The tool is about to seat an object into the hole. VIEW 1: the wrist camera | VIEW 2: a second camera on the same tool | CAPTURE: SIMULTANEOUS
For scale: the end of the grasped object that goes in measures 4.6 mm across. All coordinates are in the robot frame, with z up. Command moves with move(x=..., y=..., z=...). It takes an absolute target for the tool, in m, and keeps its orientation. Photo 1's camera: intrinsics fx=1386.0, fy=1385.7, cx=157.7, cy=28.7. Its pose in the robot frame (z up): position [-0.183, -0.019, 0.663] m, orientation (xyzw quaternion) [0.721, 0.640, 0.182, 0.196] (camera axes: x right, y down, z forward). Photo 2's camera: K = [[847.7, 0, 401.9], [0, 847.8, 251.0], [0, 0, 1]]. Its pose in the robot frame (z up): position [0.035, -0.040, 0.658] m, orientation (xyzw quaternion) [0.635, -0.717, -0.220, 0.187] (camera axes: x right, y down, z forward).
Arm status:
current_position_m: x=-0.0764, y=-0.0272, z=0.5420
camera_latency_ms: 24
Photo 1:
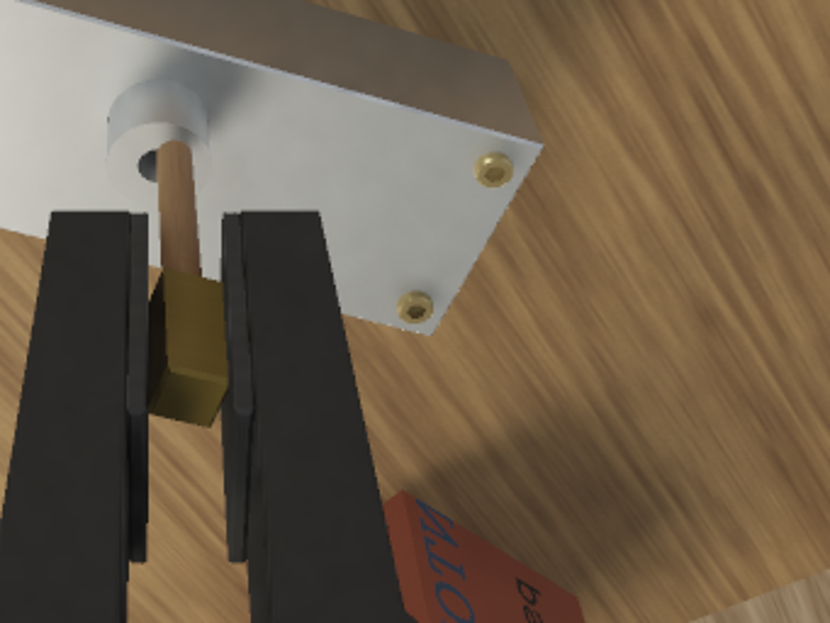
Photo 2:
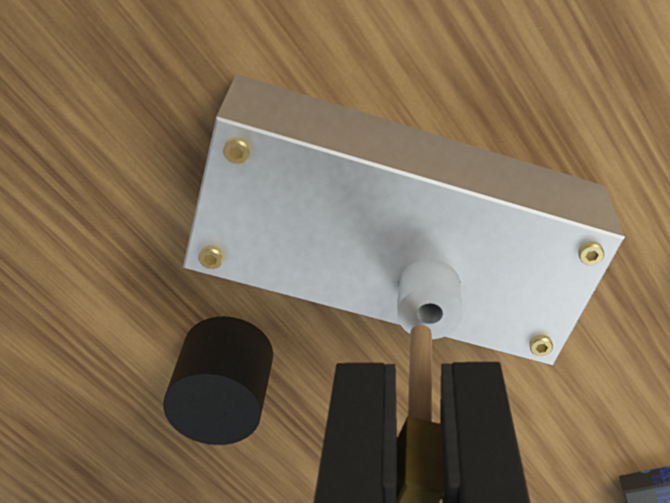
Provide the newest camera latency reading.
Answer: 24 ms

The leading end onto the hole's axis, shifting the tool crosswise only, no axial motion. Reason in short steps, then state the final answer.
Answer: Now at x=-0.0764, y=-0.0272, z=0.5420
Move by x=0.0032, y=-0.0023, z=0.0000
x: -0.0764 + 0.0032 = -0.0732
y: -0.0272 - 0.0023 = -0.0295
z: 0.5420 + 0.0000 = 0.5420
Final answer: move(x=-0.0732, y=-0.0295, z=0.5420)
